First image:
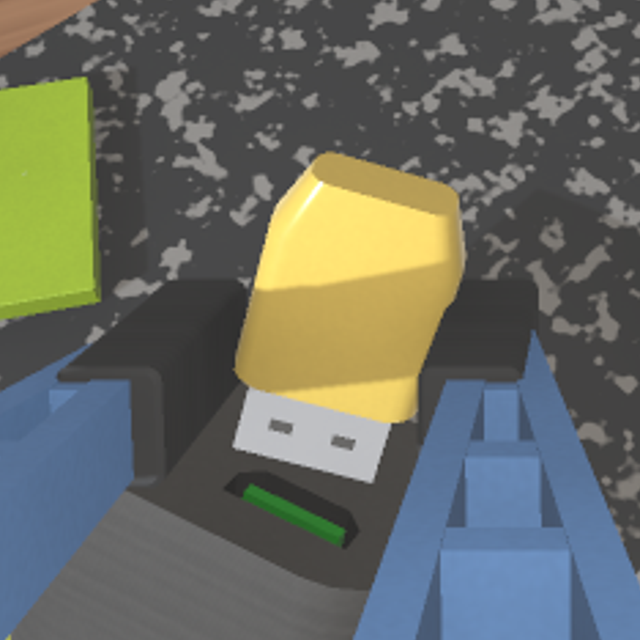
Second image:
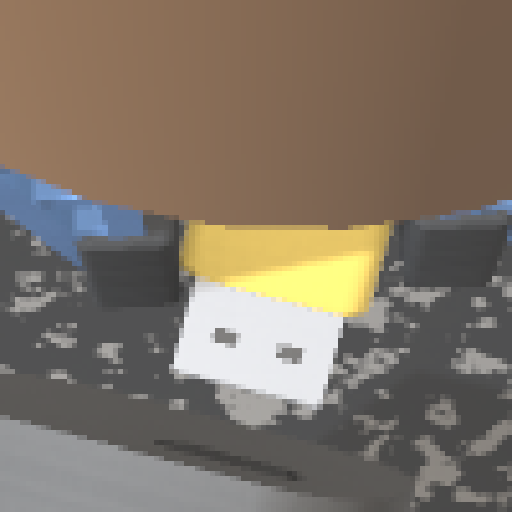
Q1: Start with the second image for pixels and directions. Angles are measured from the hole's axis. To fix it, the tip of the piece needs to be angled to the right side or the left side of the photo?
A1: It needs to be angled to the right side.
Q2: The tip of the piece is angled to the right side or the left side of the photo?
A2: It is angled to the left side.
